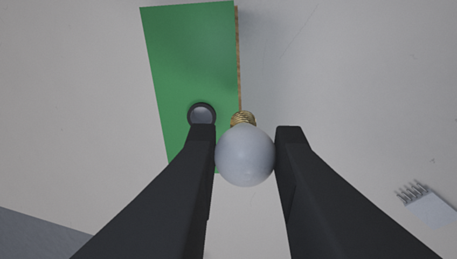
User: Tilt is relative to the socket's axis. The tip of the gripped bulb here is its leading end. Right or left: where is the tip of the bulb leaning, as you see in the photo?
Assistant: left

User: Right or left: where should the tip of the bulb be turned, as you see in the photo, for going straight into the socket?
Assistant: right

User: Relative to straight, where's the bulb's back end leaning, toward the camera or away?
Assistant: It's leaning away from the camera.

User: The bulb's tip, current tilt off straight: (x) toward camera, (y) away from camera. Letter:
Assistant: x

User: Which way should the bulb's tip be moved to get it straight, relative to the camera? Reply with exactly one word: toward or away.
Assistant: away

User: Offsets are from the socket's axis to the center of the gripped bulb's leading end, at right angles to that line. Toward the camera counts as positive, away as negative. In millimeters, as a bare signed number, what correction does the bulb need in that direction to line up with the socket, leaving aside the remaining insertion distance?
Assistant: -10.9

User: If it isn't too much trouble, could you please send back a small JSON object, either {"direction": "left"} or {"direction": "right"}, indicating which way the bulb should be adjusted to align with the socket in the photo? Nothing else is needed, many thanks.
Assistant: {"direction": "left"}
